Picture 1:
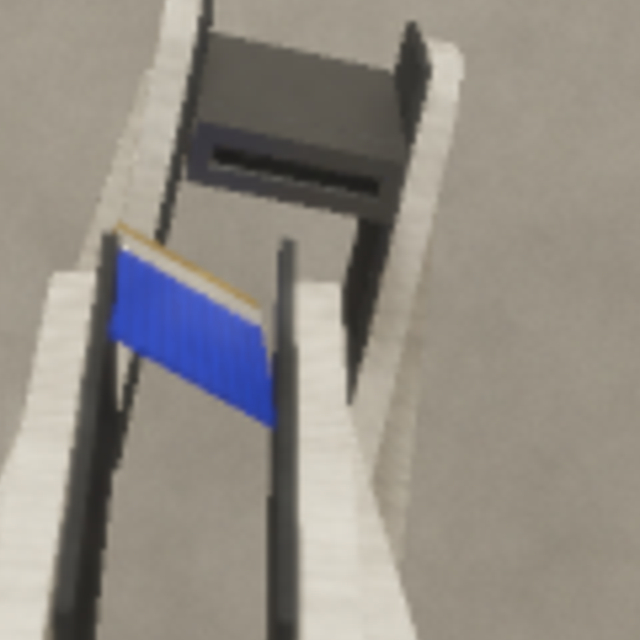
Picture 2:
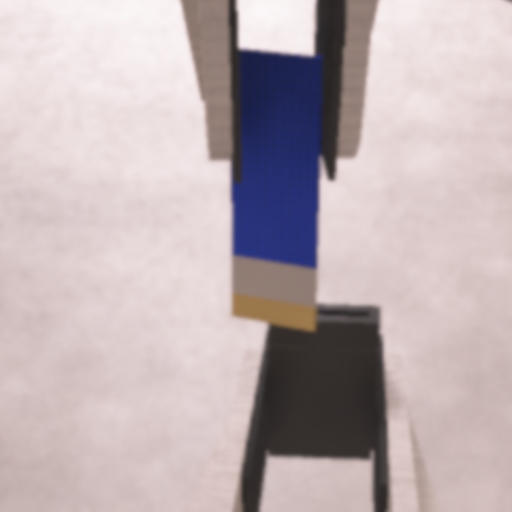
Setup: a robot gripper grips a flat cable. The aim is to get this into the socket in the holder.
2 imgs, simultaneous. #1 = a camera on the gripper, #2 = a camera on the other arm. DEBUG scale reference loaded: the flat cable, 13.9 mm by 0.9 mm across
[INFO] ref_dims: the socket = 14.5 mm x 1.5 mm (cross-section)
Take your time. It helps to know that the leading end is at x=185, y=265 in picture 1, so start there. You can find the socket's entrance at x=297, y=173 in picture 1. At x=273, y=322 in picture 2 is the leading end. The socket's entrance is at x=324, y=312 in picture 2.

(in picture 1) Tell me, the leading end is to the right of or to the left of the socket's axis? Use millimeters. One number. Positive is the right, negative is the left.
-9.4
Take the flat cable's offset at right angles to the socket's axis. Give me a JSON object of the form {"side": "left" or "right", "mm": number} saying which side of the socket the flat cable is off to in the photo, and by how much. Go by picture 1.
{"side": "left", "mm": 9.4}
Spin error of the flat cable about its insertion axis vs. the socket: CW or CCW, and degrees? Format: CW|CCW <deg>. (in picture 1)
CW 19
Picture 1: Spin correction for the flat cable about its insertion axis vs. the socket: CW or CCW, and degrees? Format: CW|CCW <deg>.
CCW 19
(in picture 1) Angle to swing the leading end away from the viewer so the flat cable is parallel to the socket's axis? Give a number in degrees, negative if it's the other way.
-9
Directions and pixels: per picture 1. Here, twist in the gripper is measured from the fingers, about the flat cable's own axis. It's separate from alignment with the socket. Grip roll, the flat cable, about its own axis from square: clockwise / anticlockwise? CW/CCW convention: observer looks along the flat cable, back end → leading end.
clockwise
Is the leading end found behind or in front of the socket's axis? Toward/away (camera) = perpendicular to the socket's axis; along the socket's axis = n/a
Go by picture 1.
behind
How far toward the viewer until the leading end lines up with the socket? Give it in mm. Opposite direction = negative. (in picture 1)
7.4
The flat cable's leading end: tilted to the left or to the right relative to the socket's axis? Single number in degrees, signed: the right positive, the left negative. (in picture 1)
-2
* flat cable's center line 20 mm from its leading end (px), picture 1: x=188, y=316
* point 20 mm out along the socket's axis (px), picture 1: x=301, y=254
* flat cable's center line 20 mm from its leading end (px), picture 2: x=274, y=196
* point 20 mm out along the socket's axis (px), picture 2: x=327, y=200
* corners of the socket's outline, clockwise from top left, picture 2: x=281, y=307, x=368, y=311, x=368, y=316, x=280, y=312
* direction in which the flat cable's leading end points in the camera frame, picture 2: [-0.06, 0.89, 0.46]
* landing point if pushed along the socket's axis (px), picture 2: x=273, y=339
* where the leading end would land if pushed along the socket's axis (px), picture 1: x=186, y=252
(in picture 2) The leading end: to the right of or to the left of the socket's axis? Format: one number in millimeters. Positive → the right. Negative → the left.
-8.2
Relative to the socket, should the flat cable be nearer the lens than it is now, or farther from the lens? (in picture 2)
Farther
